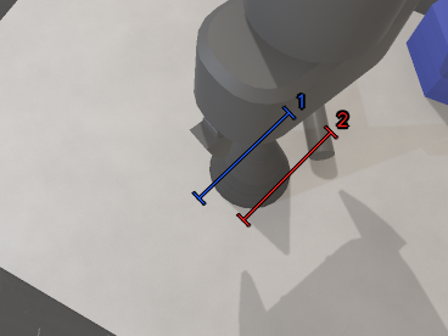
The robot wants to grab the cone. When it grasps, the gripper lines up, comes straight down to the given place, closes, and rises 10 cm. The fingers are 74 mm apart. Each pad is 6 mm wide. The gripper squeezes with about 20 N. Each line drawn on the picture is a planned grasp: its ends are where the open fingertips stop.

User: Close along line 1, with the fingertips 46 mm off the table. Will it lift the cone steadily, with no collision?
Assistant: Yes.
